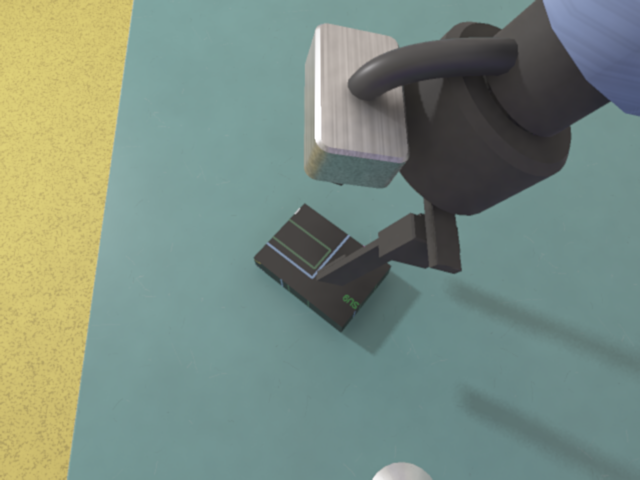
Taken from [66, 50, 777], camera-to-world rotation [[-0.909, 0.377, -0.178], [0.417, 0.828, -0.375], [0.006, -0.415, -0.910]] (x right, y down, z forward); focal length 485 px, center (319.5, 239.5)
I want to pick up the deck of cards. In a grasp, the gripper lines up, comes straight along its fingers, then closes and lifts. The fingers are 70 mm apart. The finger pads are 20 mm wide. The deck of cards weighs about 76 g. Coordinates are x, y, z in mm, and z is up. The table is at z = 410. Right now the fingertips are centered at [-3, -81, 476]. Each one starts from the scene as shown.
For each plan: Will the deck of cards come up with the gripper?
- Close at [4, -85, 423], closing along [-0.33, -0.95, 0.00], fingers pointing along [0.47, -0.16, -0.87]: No.
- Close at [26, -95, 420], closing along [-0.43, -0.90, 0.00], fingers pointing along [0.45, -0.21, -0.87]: No.
